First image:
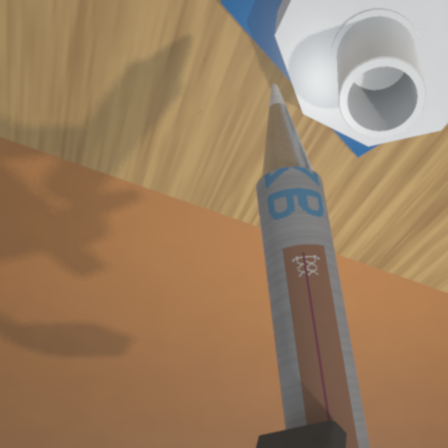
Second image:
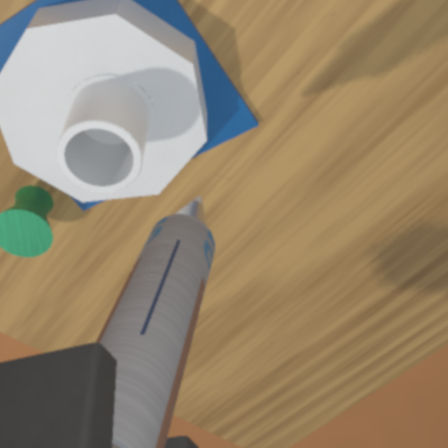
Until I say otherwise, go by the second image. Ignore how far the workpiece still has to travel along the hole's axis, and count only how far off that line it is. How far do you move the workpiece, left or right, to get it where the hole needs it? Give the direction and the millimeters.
33.2 mm left
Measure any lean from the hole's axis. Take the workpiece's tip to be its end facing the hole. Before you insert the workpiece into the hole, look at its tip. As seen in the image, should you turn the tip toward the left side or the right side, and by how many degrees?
The left side, 9 degrees
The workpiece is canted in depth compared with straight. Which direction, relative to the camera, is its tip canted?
Away from the camera
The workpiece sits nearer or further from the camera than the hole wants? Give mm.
Further, 6.1 mm.
